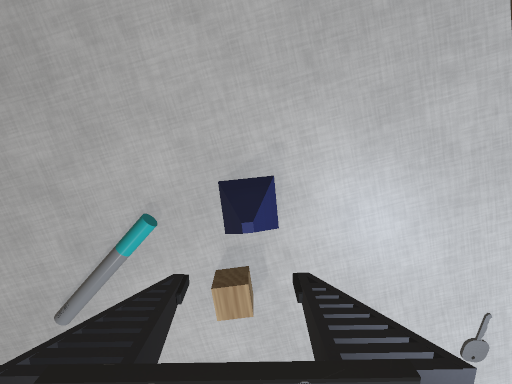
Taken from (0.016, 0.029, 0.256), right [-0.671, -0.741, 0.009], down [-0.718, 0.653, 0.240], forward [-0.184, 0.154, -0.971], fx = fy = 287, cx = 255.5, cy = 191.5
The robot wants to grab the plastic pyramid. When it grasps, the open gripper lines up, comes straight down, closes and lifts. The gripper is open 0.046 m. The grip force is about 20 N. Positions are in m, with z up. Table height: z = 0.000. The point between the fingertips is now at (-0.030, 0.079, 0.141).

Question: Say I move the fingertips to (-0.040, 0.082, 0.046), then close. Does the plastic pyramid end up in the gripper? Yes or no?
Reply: Yes

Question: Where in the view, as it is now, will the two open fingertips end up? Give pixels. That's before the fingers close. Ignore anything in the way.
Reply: (222, 223) and (281, 222)

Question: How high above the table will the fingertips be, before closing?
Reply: 0.046 m
